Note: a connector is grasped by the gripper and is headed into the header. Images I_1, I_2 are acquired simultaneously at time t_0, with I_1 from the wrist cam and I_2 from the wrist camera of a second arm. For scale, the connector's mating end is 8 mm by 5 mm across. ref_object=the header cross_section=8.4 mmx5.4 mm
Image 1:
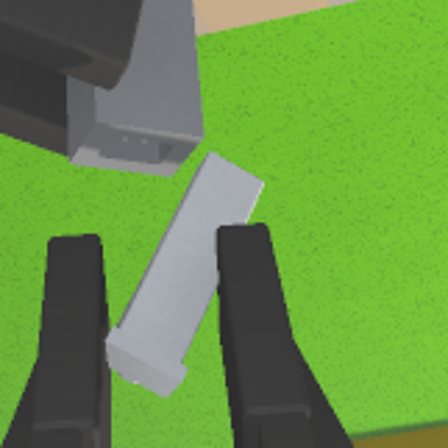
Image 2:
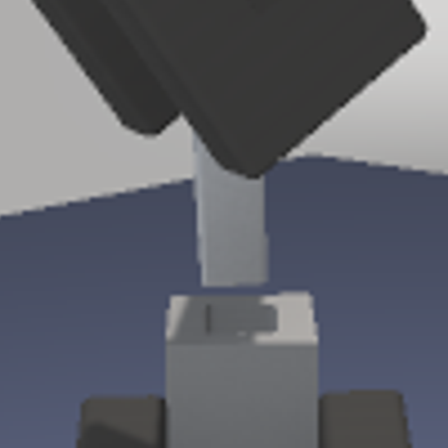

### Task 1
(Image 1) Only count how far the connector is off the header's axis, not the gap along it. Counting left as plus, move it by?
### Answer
12 mm
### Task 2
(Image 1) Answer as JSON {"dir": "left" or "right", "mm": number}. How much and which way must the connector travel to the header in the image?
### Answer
{"dir": "left", "mm": 12}
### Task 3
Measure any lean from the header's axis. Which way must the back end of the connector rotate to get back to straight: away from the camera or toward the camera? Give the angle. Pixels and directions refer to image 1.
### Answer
Away from the camera, 13°
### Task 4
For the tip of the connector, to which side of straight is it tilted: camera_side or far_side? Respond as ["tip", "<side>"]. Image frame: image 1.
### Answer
["tip", "far_side"]
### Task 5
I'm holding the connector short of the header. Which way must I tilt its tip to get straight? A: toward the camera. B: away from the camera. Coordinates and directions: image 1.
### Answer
A
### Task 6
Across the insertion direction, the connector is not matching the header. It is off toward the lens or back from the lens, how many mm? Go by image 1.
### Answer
Back from the lens, 5 mm.
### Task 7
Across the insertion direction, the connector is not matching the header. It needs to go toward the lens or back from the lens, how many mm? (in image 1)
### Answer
Toward the lens, 5 mm.
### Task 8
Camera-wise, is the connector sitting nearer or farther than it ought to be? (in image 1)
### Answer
farther
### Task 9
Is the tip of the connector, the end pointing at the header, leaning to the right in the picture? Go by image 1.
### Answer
Yes
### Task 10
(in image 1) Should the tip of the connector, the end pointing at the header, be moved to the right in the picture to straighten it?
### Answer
No
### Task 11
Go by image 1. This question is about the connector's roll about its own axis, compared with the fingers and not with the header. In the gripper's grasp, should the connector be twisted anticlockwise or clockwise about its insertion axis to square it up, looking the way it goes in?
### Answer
Anticlockwise
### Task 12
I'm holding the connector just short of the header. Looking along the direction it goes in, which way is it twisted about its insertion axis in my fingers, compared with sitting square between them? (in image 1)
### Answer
Clockwise
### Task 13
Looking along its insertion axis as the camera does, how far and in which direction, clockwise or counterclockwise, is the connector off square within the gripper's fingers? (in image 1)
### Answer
It's 22° clockwise off square in the fingers.
